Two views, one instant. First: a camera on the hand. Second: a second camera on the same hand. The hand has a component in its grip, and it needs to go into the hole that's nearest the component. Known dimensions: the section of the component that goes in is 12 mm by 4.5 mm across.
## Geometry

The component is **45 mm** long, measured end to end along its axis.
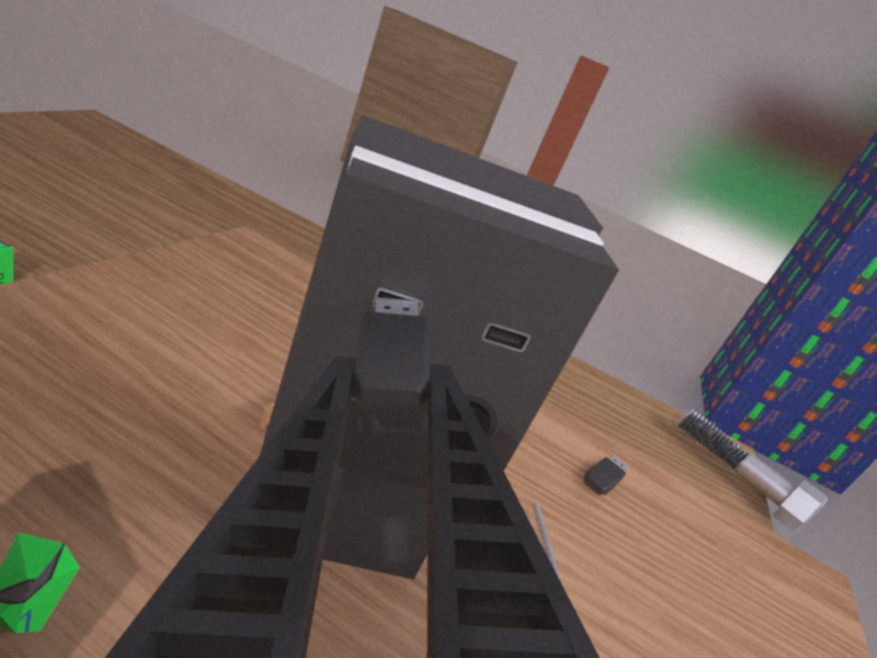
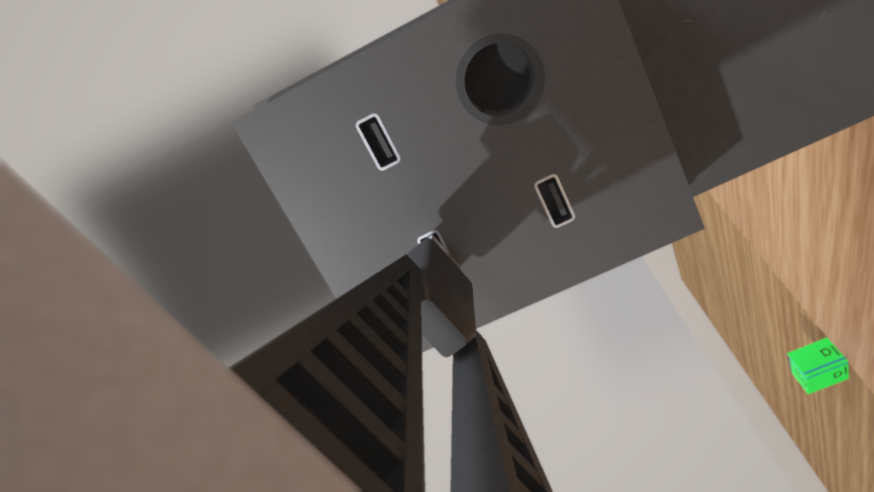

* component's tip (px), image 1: (396, 305)
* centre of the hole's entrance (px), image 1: (397, 303)
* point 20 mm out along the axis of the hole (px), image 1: (394, 339)
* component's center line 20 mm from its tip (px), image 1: (394, 342)
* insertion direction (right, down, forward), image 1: [-0.01, -0.50, 0.87]
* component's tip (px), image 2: (440, 255)
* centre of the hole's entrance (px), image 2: (438, 255)
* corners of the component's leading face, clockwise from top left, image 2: (419, 244), (432, 233), (460, 266), (448, 275)
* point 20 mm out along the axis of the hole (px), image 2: (436, 283)
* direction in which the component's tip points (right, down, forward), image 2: [0.02, -0.32, 0.95]
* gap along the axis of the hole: 0 mm
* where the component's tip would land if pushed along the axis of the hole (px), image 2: (440, 254)
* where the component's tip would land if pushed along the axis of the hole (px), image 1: (396, 305)

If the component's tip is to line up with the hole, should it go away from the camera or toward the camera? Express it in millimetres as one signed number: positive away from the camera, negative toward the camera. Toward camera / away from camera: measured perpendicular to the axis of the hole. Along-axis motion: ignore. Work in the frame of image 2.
0

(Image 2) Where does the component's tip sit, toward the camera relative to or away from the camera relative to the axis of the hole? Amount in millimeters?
0 mm

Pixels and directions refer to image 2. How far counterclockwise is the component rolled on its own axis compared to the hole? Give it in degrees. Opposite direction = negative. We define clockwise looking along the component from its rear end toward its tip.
14

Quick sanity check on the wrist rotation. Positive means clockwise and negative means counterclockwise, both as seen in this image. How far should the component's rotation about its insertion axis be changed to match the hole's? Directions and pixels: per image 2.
14°

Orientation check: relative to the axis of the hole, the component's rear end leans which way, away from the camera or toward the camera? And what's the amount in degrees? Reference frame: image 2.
0°

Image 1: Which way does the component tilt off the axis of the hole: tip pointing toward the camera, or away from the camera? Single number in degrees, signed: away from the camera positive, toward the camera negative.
0
